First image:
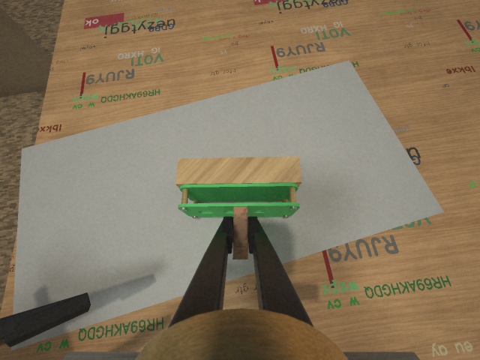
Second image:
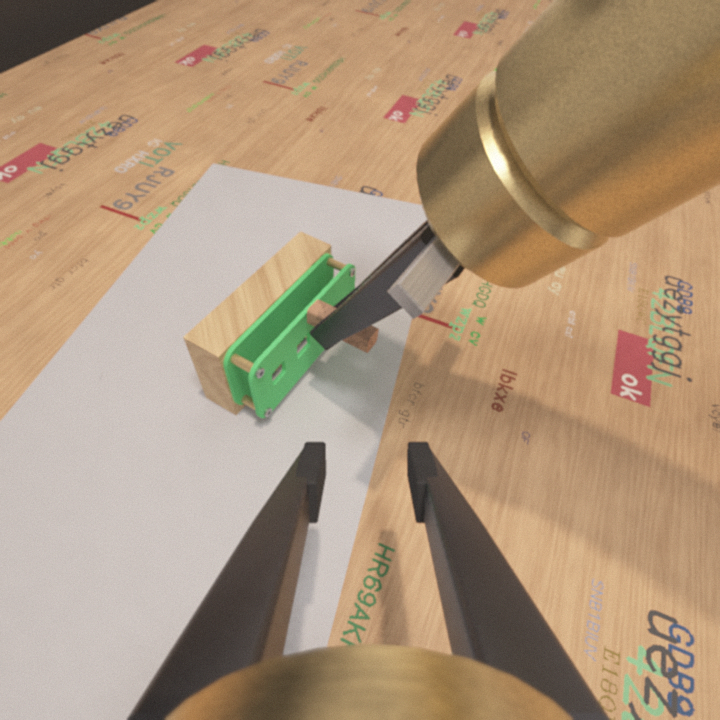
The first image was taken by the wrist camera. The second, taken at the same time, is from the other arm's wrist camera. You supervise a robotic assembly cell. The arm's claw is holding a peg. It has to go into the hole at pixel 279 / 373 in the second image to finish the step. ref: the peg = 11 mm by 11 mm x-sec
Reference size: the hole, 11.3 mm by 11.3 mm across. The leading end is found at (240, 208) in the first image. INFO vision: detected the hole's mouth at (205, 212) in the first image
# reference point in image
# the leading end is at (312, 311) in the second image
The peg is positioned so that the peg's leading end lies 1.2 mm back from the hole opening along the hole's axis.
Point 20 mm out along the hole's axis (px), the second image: (310, 390)
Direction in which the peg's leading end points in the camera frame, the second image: [-0.86, -0.44, 0.27]
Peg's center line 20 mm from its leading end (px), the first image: (240, 234)
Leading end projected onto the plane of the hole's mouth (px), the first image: (240, 206)
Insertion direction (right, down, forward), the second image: [-0.86, -0.44, 0.27]
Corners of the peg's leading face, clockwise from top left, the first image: (233, 206), (247, 206), (247, 209), (233, 209)
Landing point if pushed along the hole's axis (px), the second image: (311, 310)
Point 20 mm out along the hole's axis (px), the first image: (204, 235)
